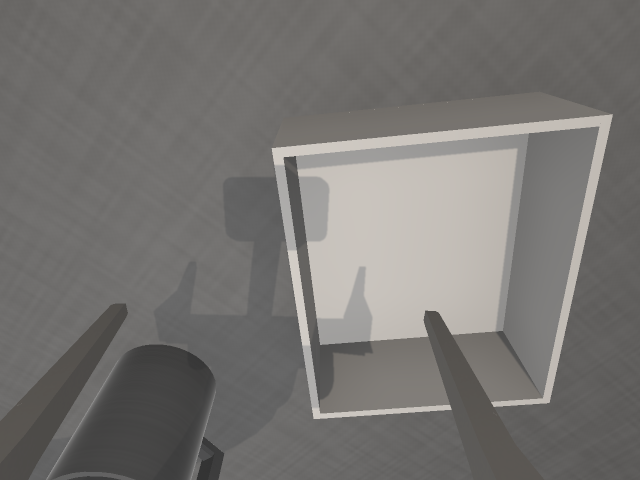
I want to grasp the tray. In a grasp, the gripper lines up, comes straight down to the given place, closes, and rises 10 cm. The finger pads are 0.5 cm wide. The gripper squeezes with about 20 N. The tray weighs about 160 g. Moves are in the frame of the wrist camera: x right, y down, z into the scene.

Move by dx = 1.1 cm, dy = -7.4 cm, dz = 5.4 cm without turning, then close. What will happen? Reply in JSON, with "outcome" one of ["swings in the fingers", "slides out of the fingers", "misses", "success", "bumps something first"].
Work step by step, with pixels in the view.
Open fingertips: (209, 120) and (419, 126)
Their height above the table: 3.0 cm
Way in: a finger hits the tray at (443, 138).
Answer: {"outcome": "bumps something first"}

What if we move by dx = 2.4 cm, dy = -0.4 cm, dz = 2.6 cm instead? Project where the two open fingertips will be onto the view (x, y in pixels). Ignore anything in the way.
(224, 285) and (472, 291)

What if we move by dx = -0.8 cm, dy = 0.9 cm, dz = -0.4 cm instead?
(94, 341) and (401, 348)

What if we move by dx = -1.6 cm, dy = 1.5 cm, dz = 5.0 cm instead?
(143, 323) and (358, 328)

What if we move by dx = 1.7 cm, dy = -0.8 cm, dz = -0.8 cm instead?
(174, 284) and (489, 292)

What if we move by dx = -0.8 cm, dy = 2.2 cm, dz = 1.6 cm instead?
(126, 363) and (391, 369)

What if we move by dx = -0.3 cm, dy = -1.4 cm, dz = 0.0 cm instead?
(117, 263) and (415, 270)

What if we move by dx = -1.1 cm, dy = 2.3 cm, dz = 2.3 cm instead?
(124, 360) and (377, 365)

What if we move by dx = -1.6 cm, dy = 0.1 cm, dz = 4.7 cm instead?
(141, 292) and (360, 297)
